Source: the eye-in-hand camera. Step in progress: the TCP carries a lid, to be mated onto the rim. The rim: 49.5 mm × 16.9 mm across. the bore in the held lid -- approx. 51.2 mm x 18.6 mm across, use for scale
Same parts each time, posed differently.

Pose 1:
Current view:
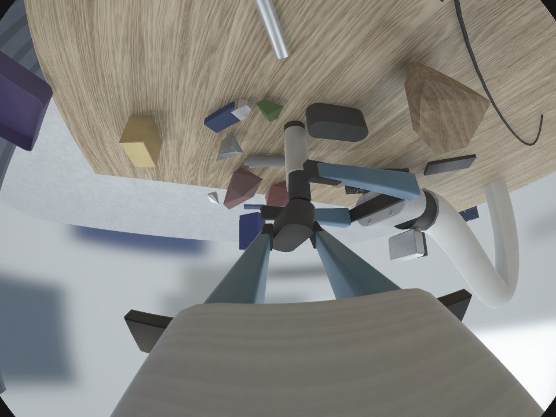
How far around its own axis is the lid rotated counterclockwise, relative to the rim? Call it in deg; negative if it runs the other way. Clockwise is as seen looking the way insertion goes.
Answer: -20
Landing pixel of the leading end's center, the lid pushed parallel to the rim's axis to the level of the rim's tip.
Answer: (292,206)

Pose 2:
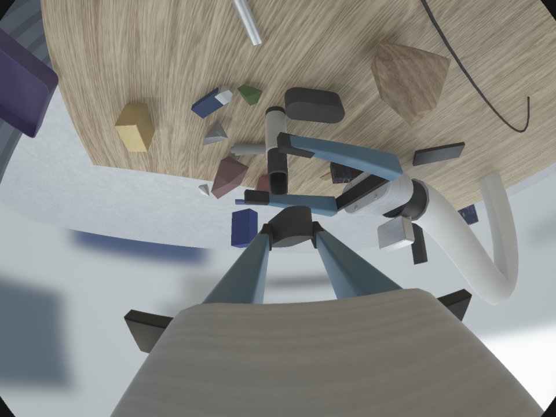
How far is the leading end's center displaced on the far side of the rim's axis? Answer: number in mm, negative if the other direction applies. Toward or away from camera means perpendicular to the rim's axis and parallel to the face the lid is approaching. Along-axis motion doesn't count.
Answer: 0.5
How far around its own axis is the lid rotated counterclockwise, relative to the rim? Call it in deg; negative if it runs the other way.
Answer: -23
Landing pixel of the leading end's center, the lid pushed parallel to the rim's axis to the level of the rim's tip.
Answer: (286,184)

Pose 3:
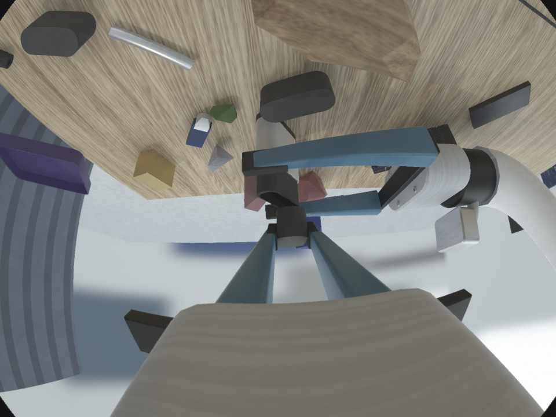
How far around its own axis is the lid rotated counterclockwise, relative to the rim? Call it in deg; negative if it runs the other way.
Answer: -28
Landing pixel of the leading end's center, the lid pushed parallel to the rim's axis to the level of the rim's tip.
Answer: (289,207)

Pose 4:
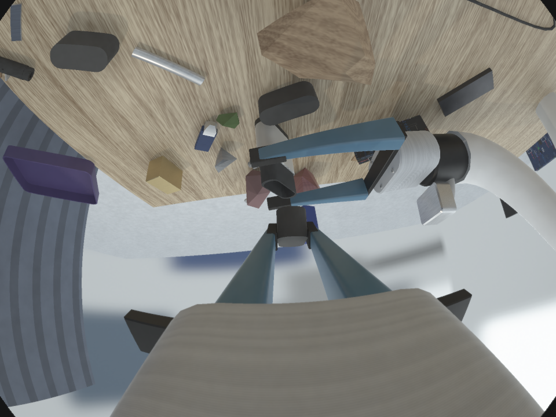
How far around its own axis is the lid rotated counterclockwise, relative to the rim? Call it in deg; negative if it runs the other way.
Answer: -28
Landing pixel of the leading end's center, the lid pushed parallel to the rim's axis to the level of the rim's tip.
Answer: (285,184)

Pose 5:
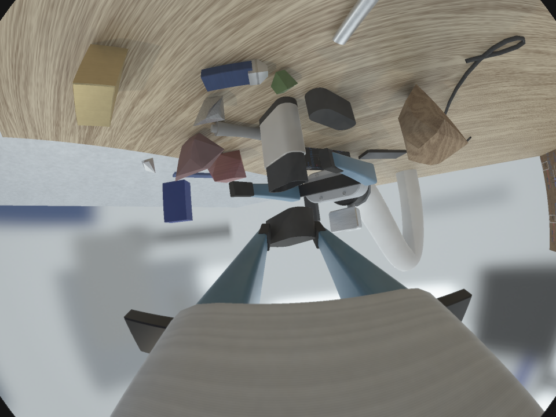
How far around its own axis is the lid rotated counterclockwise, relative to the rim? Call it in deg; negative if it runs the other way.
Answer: -1
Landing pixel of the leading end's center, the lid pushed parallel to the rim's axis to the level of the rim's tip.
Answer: (283,187)

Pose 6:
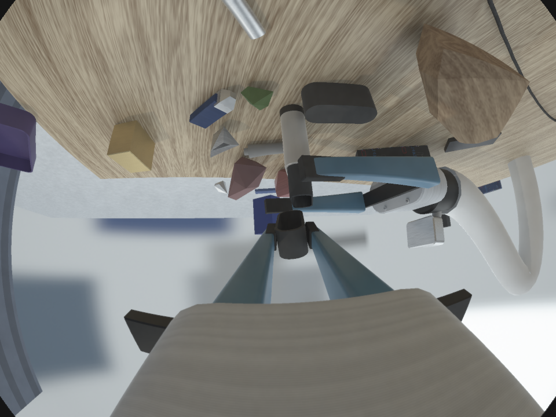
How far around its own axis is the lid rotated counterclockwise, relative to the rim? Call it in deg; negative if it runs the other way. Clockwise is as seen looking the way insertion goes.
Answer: -3
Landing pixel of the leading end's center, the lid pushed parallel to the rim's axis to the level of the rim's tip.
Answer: (288,205)

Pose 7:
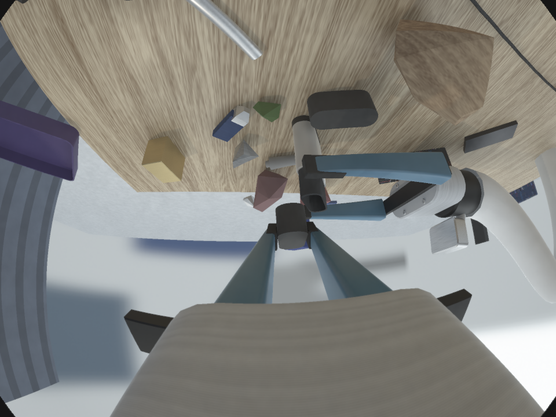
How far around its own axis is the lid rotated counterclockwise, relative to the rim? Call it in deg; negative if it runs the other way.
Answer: -17
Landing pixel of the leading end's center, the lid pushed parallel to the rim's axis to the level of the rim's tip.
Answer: (289,207)

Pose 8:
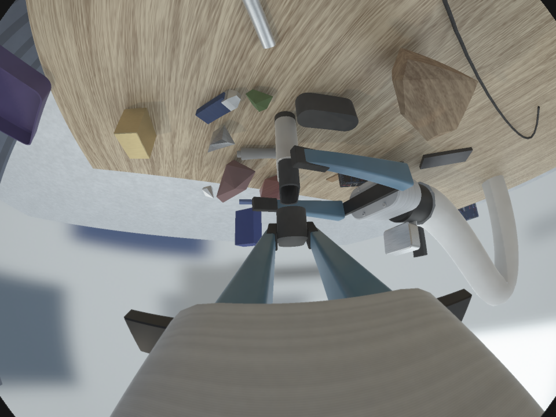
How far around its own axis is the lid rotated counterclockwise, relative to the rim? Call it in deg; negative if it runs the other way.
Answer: 0
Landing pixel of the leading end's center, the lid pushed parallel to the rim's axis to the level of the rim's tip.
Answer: (289,195)
